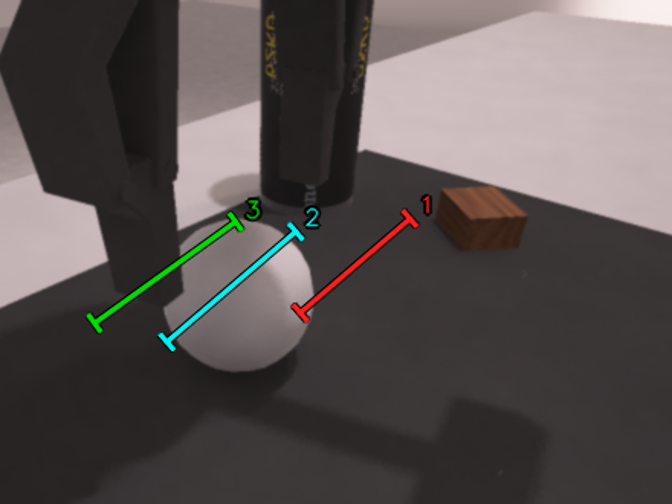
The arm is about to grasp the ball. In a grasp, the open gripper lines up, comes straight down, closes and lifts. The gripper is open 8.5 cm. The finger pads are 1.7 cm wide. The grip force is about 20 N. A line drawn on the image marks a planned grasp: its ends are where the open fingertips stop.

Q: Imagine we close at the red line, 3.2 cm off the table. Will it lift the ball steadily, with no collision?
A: No.
